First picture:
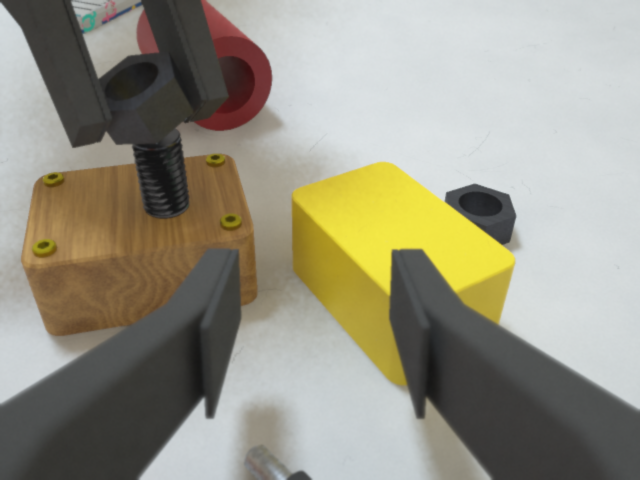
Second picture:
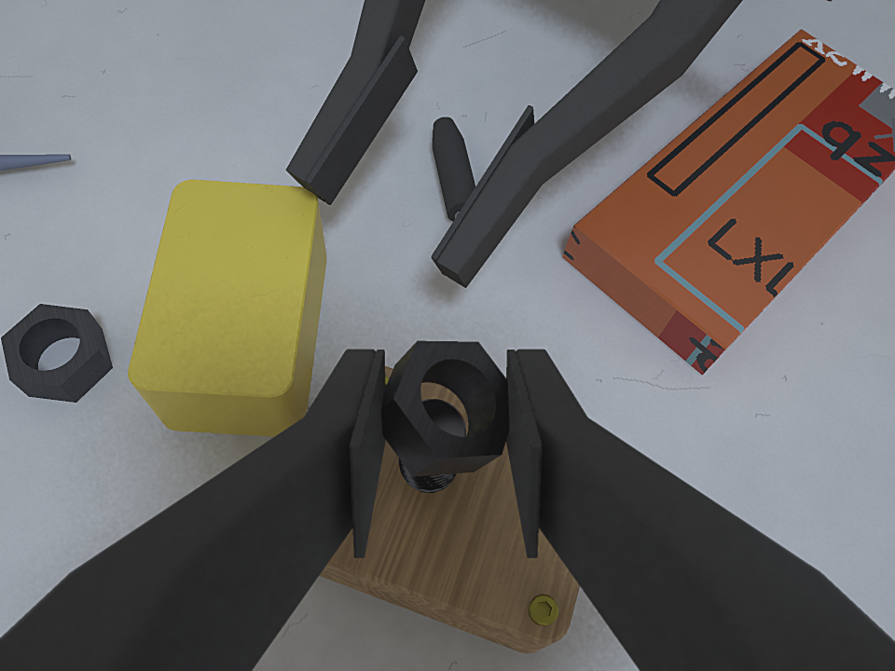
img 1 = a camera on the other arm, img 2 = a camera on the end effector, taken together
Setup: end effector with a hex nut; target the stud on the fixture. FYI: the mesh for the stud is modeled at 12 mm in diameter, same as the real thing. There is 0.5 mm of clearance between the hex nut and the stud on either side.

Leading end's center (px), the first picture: [153, 115]
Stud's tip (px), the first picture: [155, 135]
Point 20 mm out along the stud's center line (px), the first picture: [142, 54]
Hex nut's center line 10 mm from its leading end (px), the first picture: [131, 81]
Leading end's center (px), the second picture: [433, 418]
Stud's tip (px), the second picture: [433, 429]
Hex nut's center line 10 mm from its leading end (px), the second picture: [458, 397]
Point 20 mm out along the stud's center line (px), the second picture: [438, 384]
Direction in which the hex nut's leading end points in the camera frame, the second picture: [-0.41, 0.42, 0.81]
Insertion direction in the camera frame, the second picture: [-0.06, 0.45, 0.89]
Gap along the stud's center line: 5.2 mm
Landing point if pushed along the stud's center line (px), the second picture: [432, 429]
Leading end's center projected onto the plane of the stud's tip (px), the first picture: [156, 135]
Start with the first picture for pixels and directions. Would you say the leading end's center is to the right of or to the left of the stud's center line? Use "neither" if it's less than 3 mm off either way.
neither
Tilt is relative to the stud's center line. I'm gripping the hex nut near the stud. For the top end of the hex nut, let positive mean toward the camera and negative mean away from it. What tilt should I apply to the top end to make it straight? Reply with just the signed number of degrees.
-8
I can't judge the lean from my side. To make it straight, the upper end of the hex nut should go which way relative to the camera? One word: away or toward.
away
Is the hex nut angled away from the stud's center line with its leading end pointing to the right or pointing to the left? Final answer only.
Right
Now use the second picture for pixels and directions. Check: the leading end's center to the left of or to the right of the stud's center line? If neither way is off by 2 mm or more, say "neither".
neither
